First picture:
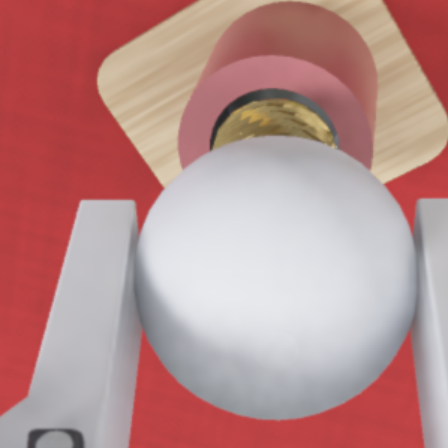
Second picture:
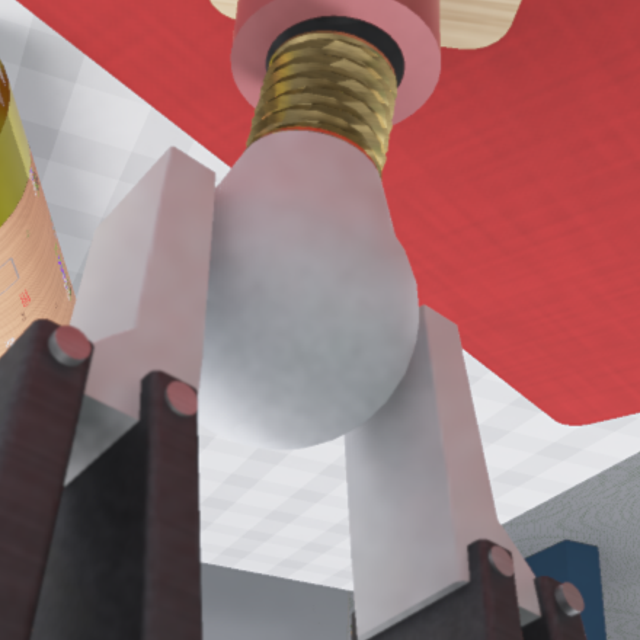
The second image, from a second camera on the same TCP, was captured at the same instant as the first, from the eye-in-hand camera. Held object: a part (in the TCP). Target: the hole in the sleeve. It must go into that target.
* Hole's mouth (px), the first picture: (274, 150)
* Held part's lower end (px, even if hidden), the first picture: (275, 155)
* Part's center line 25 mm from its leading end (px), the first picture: (275, 204)
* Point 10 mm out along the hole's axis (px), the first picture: (269, 170)
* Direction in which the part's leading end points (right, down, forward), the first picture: [0.02, -0.46, 0.89]
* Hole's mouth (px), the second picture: (334, 67)
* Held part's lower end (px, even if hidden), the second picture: (332, 77)
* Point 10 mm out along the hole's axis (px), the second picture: (332, 106)
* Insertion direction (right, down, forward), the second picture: [0.08, -0.85, 0.51]
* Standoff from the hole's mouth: 3 mm
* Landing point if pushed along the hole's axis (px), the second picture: (333, 67)
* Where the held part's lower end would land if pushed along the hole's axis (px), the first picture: (276, 150)

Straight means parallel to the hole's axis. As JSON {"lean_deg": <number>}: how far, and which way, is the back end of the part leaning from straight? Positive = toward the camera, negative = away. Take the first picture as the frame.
{"lean_deg": 4.3}

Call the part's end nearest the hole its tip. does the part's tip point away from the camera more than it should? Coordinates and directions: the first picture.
yes

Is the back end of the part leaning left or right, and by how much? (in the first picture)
Right, 5.3°

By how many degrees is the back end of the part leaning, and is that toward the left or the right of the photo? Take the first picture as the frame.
5.3°, toward the right.
